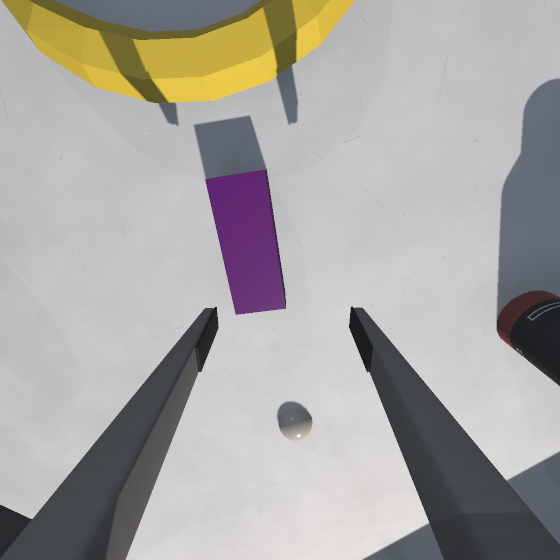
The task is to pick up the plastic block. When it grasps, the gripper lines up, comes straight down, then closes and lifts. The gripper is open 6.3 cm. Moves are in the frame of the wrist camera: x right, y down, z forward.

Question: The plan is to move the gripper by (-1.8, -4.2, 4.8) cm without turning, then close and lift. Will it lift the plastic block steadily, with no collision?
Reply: Yes.

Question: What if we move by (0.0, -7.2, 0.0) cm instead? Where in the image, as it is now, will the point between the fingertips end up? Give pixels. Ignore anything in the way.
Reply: (283, 166)

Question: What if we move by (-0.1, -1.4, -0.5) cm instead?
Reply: (280, 287)

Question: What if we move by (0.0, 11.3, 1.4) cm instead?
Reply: (283, 530)

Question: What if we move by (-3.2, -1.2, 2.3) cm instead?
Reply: (224, 290)

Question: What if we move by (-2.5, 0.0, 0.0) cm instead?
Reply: (230, 317)

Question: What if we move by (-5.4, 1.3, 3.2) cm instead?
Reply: (190, 331)

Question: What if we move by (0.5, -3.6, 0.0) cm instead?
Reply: (293, 242)
